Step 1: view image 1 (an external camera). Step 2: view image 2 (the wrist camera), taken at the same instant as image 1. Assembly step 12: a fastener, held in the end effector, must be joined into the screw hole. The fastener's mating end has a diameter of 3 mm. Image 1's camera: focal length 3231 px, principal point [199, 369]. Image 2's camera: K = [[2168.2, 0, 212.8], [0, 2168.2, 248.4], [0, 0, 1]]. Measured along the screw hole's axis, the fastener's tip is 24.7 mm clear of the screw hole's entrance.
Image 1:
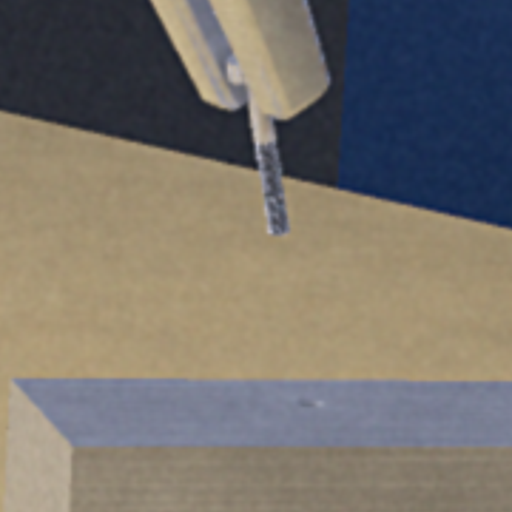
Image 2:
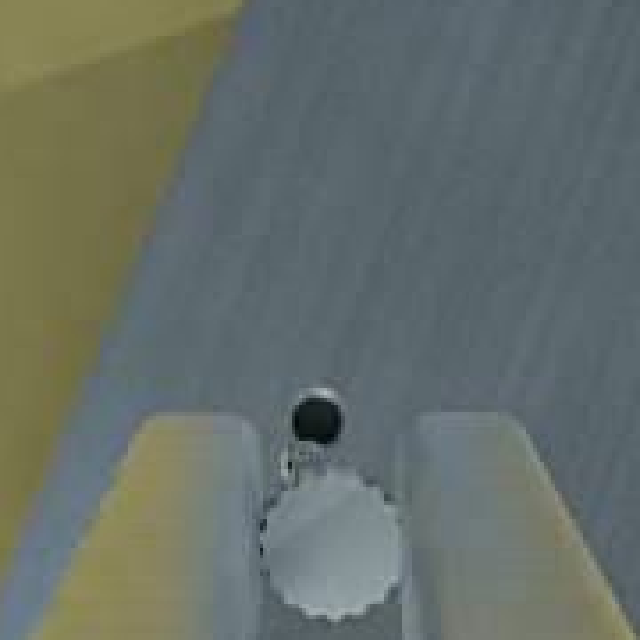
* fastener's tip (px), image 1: [279, 231]
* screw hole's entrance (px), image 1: [310, 403]
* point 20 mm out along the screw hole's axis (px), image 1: [319, 263]
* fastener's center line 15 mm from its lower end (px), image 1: [263, 131]
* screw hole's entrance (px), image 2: [316, 420]
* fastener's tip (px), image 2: [304, 463]
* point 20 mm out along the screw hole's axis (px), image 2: [314, 368]
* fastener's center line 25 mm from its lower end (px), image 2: [331, 543]
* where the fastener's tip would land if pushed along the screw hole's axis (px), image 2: [309, 514]
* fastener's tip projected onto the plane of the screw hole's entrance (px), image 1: [269, 406]
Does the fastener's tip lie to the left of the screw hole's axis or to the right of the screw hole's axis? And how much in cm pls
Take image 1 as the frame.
left, 0.58 cm
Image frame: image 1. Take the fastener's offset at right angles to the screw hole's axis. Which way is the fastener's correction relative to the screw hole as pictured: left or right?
Right
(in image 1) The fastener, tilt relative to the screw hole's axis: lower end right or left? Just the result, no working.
right
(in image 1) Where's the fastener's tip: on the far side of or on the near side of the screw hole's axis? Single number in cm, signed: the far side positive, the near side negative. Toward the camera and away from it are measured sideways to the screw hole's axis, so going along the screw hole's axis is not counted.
-0.36
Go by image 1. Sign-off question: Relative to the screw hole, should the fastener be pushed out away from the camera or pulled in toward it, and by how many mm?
Out away from the camera, 3.6 mm
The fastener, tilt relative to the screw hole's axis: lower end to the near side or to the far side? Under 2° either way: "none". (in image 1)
far side
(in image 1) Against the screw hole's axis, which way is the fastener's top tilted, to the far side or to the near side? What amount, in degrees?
near side, 14°
